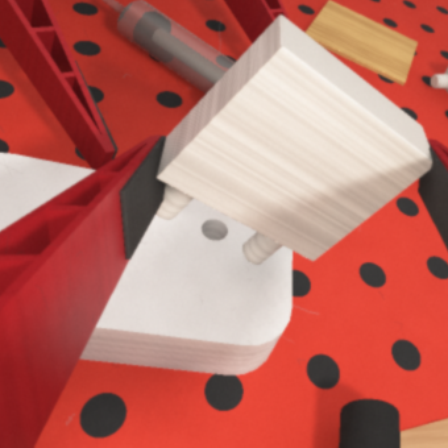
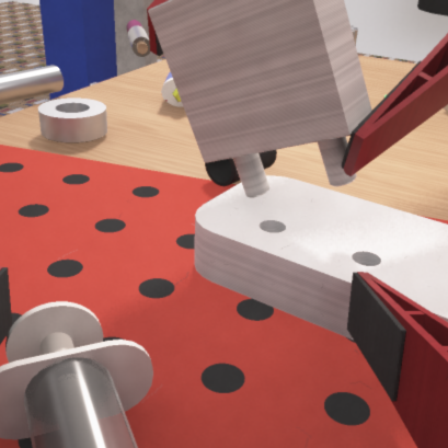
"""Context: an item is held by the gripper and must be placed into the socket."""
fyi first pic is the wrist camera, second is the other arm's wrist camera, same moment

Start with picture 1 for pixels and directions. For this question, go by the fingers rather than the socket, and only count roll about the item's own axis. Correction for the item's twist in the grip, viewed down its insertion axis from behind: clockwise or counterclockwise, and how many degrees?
Clockwise 3.7°

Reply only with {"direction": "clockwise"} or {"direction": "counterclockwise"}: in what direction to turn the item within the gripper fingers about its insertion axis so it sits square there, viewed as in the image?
{"direction": "clockwise"}

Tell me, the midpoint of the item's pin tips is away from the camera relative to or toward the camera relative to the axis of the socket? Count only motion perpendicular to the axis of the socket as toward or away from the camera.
toward

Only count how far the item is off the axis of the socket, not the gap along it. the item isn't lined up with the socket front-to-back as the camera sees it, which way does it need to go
back, away from the camera

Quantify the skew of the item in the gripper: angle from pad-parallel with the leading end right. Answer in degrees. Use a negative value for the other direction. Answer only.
-40.4

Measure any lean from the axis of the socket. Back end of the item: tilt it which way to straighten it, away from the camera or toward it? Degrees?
Toward the camera, 6.9°

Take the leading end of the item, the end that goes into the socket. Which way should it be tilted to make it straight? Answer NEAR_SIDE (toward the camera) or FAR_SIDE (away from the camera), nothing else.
FAR_SIDE

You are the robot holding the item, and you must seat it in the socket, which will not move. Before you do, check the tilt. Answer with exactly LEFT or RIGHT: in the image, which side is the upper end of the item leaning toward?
RIGHT

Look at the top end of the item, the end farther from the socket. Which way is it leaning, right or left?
Right
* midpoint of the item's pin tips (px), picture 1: [209, 232]
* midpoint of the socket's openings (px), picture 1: [164, 220]
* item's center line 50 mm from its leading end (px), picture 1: [343, 109]
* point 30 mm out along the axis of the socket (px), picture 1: [184, 143]
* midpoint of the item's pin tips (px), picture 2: [298, 187]
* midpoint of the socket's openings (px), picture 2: [317, 241]
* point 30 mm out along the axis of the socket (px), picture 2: [333, 132]
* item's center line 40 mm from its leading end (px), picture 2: [252, 42]
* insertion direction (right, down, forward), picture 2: [-0.05, 0.85, 0.52]
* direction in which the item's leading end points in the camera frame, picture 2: [0.33, 0.87, 0.36]
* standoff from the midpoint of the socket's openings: 9.2 mm
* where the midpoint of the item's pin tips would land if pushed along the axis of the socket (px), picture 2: [295, 217]
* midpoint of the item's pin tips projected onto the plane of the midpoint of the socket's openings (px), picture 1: [201, 253]

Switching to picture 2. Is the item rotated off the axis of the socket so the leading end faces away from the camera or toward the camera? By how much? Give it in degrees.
toward, 5.5°

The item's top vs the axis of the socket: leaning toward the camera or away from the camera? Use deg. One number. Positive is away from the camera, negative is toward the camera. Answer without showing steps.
5.5
